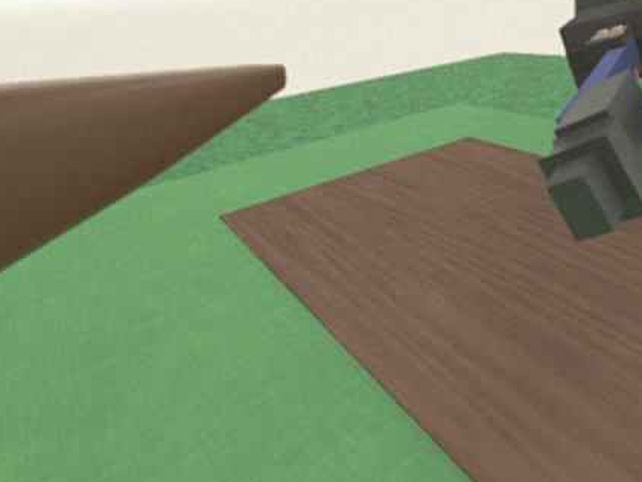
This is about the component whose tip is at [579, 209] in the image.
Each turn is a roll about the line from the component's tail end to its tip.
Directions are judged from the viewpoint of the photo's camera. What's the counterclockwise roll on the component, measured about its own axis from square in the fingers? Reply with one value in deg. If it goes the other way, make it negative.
+13

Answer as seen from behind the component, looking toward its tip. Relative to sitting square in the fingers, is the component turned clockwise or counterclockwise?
clockwise

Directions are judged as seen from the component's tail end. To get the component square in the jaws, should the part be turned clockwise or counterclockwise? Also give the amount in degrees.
counterclockwise, 13°

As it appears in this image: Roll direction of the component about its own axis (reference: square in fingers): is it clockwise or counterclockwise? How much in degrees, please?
counterclockwise, 13°
